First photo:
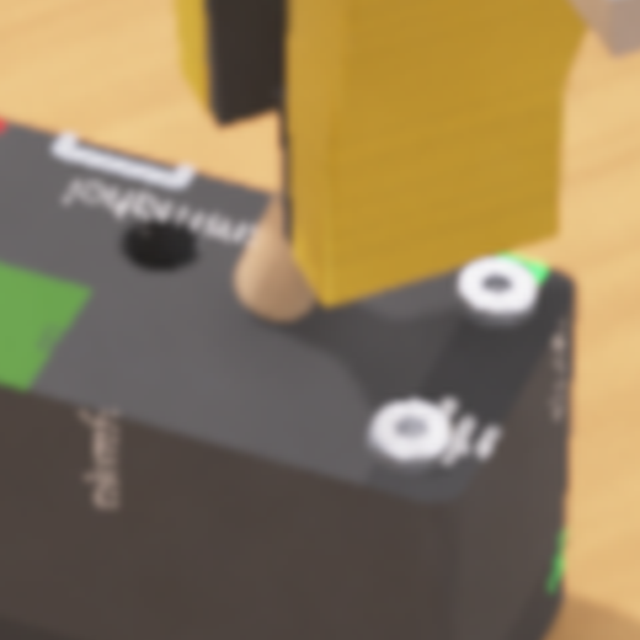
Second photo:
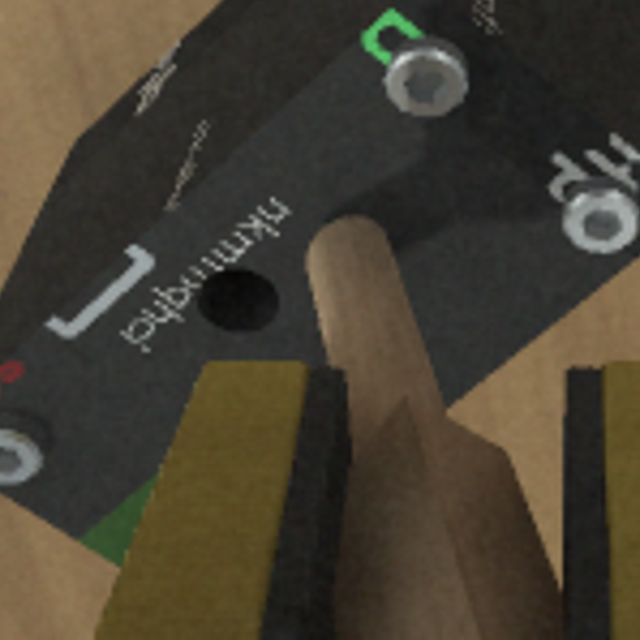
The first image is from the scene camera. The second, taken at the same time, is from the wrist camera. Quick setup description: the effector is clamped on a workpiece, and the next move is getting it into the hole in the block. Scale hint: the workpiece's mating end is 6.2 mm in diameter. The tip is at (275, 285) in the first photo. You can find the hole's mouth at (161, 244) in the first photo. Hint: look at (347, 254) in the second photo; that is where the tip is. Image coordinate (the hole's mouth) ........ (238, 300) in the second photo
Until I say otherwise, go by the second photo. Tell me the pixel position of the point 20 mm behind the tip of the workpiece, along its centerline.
(404, 451)
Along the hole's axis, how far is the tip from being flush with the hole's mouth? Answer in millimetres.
1.3 mm
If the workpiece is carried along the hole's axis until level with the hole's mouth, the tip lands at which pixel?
(350, 241)
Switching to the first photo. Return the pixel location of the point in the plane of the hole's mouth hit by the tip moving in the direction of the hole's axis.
(275, 298)
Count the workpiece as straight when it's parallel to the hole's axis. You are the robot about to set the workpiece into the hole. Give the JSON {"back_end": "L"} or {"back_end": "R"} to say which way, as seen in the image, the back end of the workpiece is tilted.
{"back_end": "R"}
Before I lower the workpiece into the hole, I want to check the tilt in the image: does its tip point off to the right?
No
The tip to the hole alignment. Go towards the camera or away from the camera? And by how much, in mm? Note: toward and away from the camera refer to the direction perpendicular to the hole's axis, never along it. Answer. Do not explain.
6.3 mm away
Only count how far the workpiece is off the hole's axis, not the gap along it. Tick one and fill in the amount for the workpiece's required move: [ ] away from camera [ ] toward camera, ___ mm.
Away from camera, 6.3 mm
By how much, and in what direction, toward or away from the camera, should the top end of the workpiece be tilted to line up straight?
14° away from the camera
